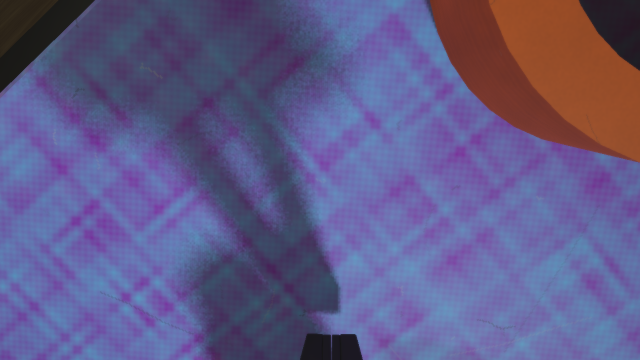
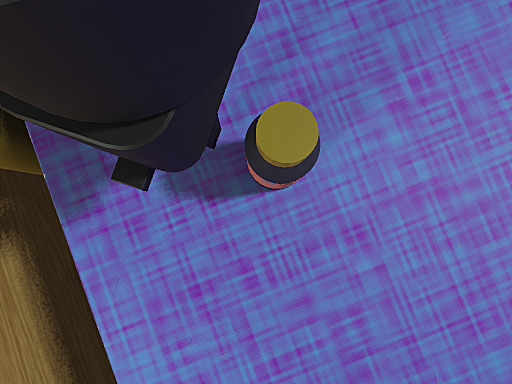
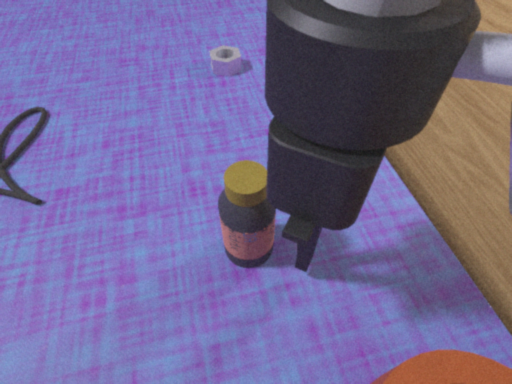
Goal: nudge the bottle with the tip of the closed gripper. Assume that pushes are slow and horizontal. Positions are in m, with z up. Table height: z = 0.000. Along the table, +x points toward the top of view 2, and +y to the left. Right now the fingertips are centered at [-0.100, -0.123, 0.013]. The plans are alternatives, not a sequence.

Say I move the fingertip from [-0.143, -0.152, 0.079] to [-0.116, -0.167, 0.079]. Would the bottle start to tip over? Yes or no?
Yes

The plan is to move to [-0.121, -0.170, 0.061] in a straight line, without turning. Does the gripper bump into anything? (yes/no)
yes

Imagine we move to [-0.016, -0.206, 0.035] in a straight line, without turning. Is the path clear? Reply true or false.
true
